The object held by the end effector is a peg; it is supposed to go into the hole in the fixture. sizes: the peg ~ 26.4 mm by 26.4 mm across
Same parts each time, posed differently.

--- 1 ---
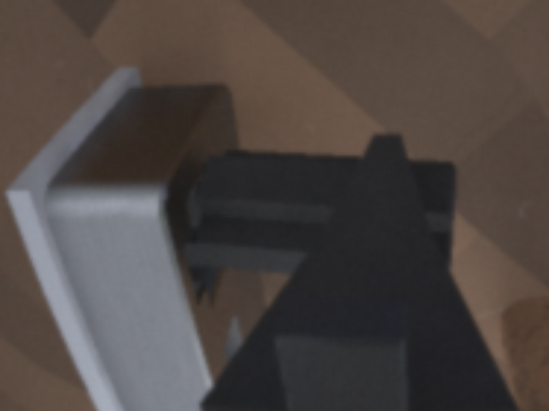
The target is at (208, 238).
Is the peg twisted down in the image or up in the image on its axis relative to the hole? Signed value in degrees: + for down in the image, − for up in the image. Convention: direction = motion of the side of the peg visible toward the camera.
24
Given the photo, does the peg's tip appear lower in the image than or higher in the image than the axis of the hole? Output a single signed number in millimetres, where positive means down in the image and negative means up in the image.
-8
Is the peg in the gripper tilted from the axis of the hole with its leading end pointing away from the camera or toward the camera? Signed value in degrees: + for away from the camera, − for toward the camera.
4
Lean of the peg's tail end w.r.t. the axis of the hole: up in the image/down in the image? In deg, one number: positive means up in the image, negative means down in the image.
-4
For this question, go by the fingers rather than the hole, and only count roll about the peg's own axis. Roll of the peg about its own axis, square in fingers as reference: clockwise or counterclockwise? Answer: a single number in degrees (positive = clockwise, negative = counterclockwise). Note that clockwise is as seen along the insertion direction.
-24
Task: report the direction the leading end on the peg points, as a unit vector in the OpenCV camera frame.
[-1.00, -0.06, 0.08]
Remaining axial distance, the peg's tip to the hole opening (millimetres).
2 mm

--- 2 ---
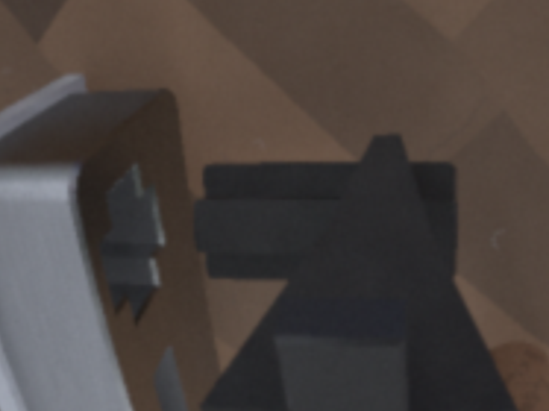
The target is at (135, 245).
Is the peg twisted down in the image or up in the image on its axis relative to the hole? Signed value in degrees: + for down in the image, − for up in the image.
-19
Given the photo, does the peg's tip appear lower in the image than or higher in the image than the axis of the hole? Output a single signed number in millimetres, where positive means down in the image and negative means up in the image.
-6
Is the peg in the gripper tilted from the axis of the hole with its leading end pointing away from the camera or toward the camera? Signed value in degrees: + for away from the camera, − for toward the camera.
0
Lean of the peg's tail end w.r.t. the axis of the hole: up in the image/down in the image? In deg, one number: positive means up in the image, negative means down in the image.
0
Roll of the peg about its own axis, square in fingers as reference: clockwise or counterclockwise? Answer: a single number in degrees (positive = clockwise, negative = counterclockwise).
28
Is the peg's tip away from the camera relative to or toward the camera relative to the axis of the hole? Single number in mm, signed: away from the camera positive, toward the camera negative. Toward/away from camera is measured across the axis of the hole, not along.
14
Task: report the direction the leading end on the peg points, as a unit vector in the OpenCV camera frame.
[-1.00, 0.00, 0.00]
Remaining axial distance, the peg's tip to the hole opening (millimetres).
13 mm

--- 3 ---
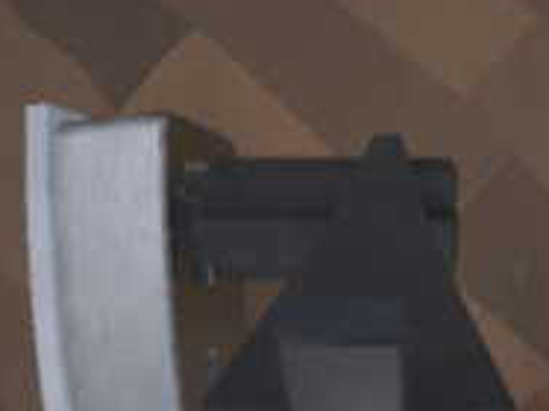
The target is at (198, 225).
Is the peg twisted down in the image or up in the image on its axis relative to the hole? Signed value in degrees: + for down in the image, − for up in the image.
26
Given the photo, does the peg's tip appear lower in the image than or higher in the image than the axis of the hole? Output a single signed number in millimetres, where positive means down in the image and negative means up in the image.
-2
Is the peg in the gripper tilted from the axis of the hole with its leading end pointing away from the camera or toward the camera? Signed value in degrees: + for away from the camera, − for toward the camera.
-1
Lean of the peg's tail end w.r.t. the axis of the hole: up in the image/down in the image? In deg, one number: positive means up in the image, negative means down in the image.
-4
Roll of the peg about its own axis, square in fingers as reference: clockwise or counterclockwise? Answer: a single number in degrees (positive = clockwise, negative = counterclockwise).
10
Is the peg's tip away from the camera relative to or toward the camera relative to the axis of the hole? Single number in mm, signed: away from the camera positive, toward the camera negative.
-7
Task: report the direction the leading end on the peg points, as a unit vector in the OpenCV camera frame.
[-1.00, 0.00, 0.00]
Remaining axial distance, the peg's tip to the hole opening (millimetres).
6 mm

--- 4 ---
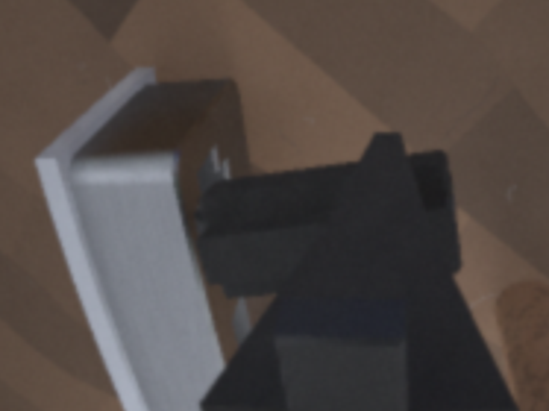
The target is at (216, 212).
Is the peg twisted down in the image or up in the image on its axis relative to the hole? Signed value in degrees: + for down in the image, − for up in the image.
-10
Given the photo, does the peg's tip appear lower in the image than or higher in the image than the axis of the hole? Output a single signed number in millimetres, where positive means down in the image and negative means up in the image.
7
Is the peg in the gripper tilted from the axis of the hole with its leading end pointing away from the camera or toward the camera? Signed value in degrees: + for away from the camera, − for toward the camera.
4
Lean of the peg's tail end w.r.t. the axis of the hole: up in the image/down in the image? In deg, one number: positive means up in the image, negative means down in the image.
6
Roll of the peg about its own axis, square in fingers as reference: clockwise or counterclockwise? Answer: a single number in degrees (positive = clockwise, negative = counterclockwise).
14
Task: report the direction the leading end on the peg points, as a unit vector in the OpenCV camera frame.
[-0.99, 0.13, 0.09]
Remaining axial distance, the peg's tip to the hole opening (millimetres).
6 mm

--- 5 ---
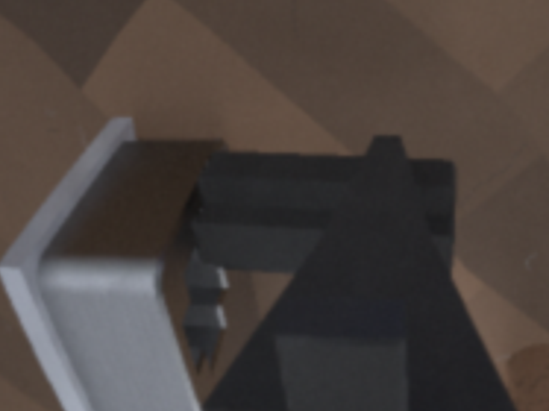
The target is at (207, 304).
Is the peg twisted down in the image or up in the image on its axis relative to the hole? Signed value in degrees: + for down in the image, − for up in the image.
0
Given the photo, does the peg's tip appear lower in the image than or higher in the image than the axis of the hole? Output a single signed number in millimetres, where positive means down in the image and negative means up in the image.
-23
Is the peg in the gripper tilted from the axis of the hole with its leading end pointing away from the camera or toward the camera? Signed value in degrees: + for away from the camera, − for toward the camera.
2
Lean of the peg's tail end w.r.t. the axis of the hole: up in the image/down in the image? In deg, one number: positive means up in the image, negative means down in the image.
-3
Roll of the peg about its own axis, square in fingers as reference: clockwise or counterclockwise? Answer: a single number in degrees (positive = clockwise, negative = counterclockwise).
0
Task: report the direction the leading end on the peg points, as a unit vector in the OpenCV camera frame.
[-1.00, -0.04, 0.04]
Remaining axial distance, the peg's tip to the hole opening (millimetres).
1 mm

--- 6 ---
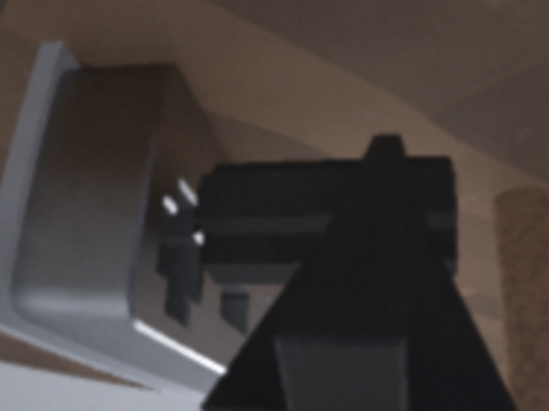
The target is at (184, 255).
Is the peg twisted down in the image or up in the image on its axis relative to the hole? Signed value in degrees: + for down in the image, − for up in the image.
-7
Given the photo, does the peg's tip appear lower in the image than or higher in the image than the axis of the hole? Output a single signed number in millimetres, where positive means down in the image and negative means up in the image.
-8
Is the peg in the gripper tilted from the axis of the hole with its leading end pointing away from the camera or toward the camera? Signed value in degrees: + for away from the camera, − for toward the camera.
1
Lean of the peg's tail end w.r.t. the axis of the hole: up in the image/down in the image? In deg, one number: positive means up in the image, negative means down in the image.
2
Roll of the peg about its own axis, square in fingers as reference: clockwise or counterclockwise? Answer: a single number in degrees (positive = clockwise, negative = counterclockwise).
-27
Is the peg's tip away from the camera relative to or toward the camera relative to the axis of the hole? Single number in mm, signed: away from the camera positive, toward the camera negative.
3
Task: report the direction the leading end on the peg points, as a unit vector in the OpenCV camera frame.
[-1.00, 0.03, 0.01]
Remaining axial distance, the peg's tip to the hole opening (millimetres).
6 mm

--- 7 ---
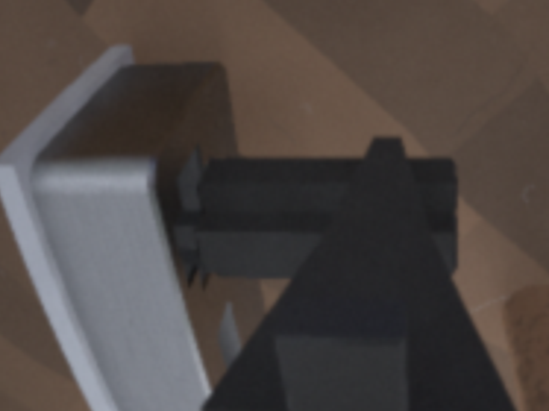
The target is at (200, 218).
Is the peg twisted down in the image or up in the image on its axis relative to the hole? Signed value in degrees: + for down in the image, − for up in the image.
0
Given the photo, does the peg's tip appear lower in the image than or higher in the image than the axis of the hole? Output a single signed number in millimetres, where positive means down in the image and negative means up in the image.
0
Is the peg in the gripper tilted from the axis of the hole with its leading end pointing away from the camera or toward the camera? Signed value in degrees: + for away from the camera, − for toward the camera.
0
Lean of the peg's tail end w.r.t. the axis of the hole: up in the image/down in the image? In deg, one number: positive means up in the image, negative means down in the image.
0
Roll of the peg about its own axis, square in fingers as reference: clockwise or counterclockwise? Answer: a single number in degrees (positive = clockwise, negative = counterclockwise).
0
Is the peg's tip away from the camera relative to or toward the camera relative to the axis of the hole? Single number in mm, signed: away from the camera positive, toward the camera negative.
0
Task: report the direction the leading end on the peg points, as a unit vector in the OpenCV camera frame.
[-1.00, 0.00, 0.00]
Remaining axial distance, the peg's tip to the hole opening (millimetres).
2 mm

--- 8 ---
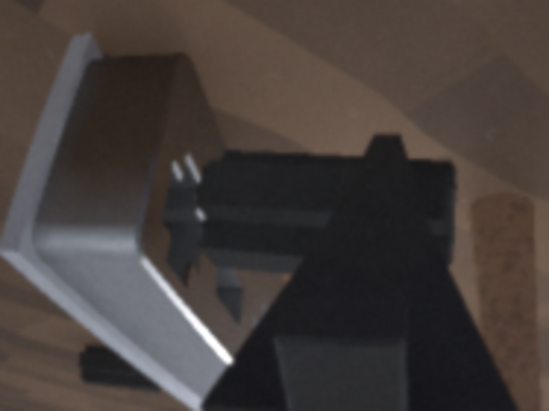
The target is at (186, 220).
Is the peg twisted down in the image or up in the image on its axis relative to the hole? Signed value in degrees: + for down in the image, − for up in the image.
2
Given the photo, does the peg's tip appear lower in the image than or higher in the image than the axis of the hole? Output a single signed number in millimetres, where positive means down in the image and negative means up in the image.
-3
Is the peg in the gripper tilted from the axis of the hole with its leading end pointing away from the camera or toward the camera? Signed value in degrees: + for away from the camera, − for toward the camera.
7
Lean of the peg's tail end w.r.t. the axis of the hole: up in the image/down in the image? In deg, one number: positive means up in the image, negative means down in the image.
-3
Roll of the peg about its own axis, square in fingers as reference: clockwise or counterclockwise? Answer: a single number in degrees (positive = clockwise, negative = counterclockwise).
-29
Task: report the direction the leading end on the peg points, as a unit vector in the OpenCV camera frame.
[-0.99, -0.05, 0.13]
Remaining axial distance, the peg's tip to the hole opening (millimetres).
12 mm
